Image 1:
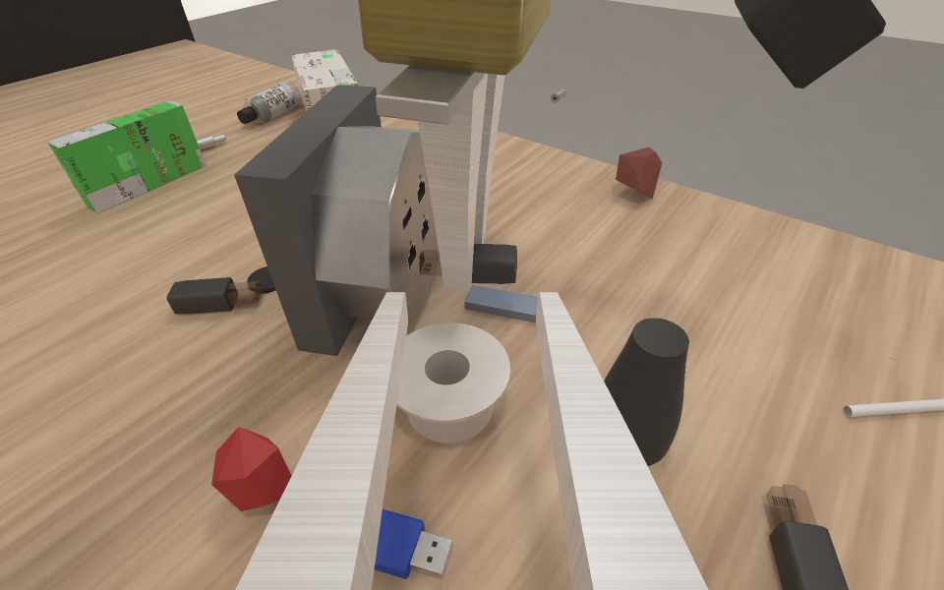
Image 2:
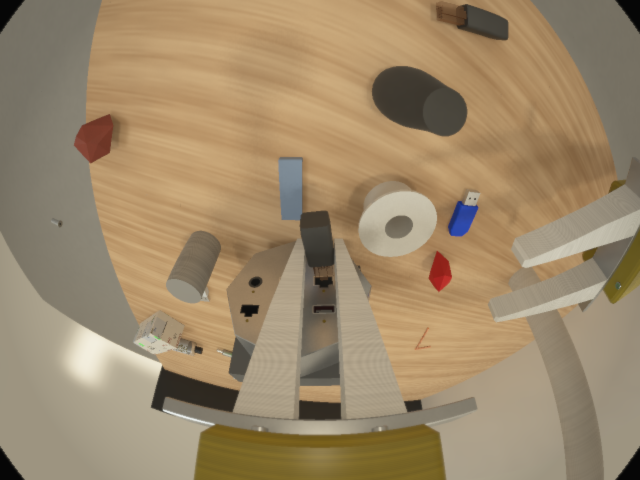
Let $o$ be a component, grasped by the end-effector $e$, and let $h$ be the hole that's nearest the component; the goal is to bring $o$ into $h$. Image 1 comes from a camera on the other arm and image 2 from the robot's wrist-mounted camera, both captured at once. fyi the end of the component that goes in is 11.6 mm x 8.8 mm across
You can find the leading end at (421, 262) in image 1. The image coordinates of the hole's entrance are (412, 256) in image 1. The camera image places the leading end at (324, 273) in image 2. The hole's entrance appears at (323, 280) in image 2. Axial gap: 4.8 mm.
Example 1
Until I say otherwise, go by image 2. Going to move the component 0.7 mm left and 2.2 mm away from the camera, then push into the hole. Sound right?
Not yet. That move goes the wrong way. Tilt the component's rear end 4° right and 3° away from the camera, pivoting on its leading end. Move the component 0.7 mm left and 2.2 mm towards the camera. Then guide it straight in.

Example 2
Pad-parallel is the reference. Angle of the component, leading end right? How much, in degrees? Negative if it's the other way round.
7
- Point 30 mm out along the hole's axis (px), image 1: (473, 263)
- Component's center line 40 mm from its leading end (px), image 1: (504, 264)
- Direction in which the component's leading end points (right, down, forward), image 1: [-0.99, -0.03, 0.15]
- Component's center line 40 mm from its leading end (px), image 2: (315, 227)
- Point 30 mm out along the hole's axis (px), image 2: (321, 247)
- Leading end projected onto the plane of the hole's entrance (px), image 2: (324, 278)
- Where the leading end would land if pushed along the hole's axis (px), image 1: (412, 261)

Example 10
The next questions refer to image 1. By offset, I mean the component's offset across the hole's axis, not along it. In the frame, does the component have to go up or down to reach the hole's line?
It has to go up in the frame.
